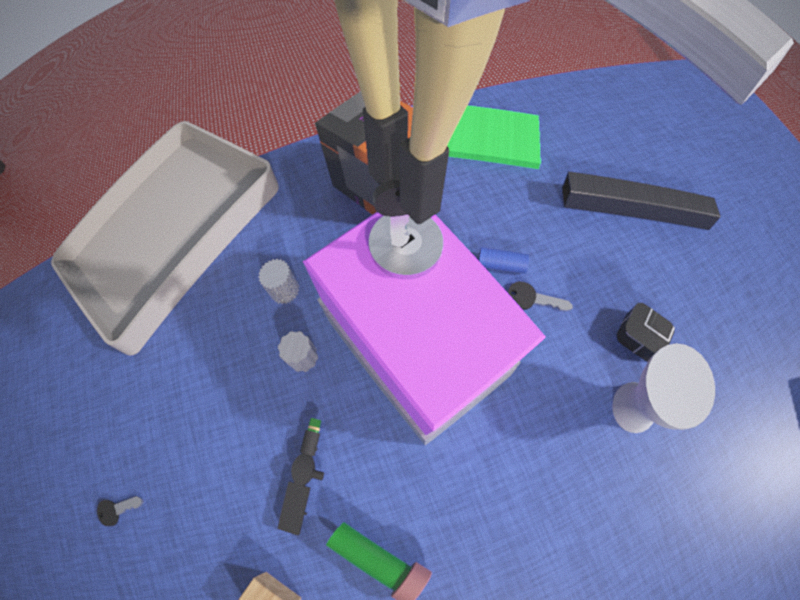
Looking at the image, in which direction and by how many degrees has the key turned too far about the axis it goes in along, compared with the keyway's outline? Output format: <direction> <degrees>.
clockwise 27
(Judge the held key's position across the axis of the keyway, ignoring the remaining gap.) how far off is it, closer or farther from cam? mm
closer, 2 mm
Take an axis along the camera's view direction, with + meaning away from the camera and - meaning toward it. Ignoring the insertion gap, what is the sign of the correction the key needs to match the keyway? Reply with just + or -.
+
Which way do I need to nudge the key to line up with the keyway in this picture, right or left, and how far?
Right, 3 mm
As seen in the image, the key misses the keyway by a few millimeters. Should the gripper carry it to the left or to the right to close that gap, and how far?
To the right, 3 mm
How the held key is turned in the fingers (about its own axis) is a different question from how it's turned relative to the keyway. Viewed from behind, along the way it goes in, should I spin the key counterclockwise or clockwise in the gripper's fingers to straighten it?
counterclockwise
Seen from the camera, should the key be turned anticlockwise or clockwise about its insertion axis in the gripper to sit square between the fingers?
Anticlockwise
